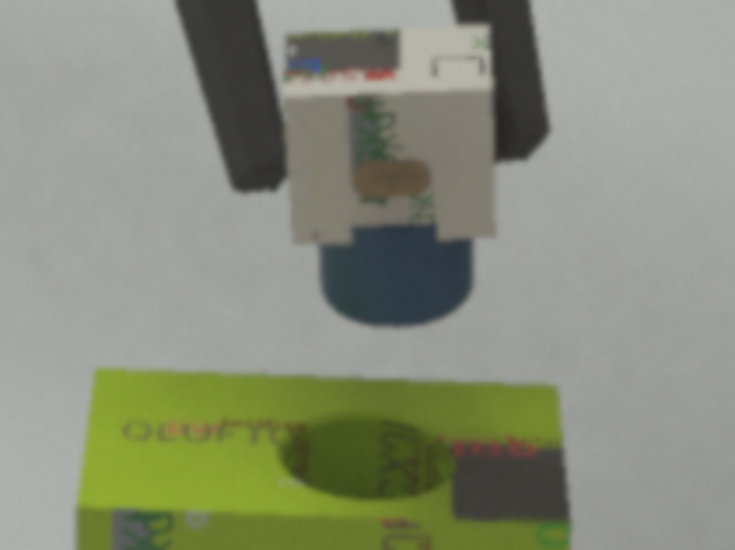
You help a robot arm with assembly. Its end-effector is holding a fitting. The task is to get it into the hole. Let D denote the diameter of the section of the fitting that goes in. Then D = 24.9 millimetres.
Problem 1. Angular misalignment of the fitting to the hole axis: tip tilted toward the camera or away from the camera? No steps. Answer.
Away

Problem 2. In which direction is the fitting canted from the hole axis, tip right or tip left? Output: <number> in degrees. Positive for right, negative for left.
5

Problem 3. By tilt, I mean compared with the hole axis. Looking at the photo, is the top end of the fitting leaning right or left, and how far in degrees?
Left, 5°

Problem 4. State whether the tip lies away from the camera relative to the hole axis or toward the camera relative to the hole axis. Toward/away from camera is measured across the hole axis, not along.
Away
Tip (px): [397, 289]
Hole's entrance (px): [368, 454]
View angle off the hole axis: 61°
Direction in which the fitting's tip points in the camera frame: [0.05, 0.90, 0.42]
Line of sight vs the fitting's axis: 59°
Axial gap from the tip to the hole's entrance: 28.2 mm
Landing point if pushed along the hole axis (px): [389, 444]
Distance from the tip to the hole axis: 5.0 mm
